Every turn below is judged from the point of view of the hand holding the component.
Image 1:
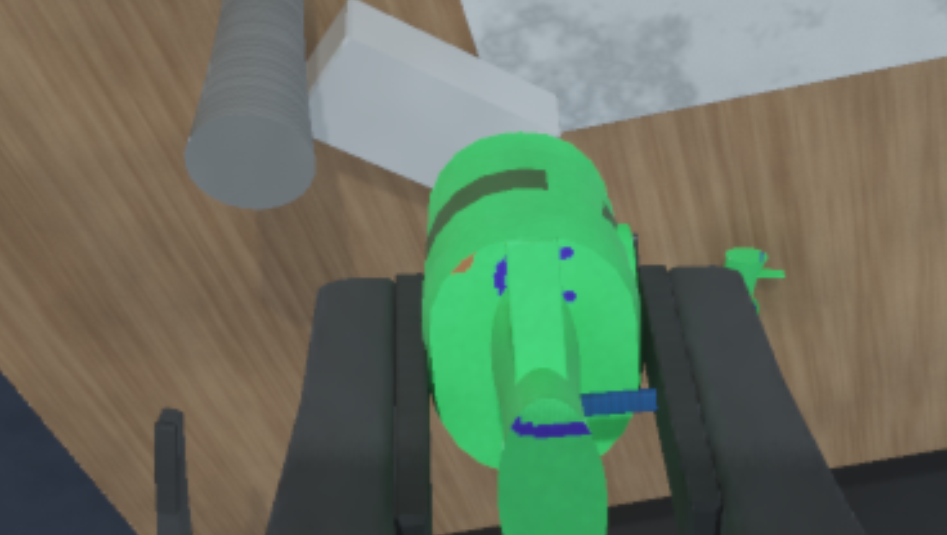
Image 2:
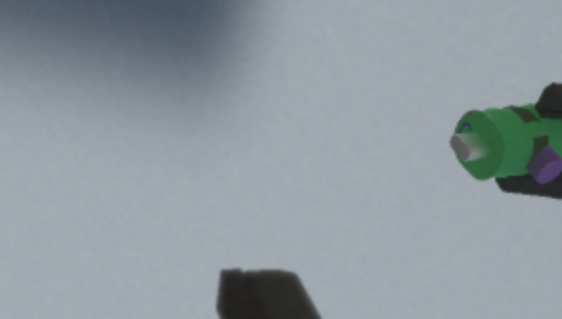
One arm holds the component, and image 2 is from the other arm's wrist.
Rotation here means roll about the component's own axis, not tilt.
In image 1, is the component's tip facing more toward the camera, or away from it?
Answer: Away
